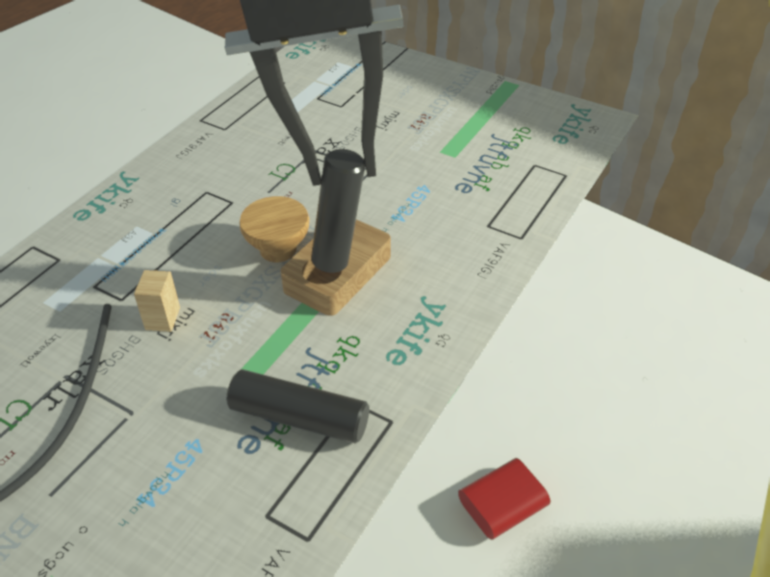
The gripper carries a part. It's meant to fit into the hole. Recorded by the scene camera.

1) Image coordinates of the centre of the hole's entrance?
(322, 270)

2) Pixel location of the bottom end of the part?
(329, 261)

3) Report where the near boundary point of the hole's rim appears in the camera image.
(323, 284)

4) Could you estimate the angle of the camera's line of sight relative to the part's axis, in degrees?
49 deg

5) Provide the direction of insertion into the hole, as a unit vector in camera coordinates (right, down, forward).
[0.00, 0.70, 0.71]

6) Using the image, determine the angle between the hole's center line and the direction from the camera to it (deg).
46 deg

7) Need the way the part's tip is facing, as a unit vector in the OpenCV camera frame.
[-0.16, 0.73, 0.67]

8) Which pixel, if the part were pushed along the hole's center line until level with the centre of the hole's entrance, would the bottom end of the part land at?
(330, 273)

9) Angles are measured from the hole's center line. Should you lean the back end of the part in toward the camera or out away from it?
toward

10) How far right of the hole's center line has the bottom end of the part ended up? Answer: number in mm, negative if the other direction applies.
6

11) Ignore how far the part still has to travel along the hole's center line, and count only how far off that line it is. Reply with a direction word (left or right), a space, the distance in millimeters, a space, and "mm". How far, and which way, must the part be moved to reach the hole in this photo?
left 6 mm

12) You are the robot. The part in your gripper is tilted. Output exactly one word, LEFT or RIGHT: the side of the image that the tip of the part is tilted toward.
LEFT

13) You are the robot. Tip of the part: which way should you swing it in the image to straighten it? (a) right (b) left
a

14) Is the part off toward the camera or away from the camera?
toward the camera

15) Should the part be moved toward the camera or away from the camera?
away from the camera
